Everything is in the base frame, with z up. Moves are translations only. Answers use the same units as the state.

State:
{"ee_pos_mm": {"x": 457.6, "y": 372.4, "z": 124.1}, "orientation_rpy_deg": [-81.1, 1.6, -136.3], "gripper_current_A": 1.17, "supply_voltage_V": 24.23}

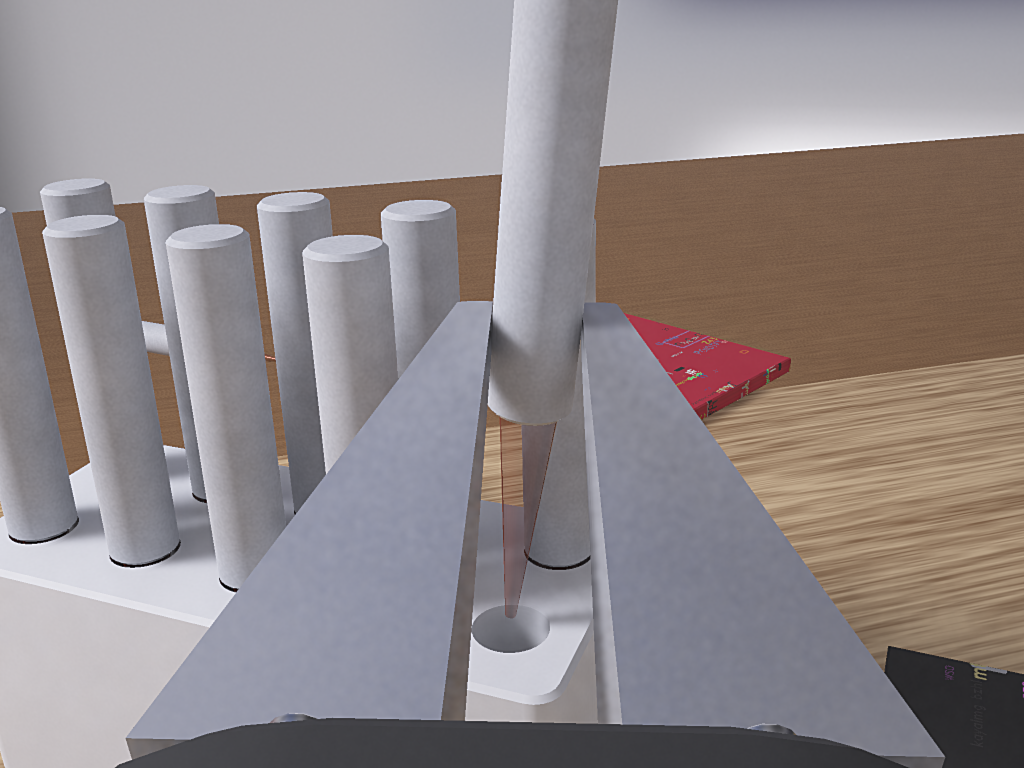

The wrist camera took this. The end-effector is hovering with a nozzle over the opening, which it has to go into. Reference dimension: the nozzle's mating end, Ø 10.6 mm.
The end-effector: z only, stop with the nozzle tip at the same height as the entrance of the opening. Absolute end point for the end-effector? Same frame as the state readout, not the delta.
{"x": 457.6, "y": 372.4, "z": 122.2}
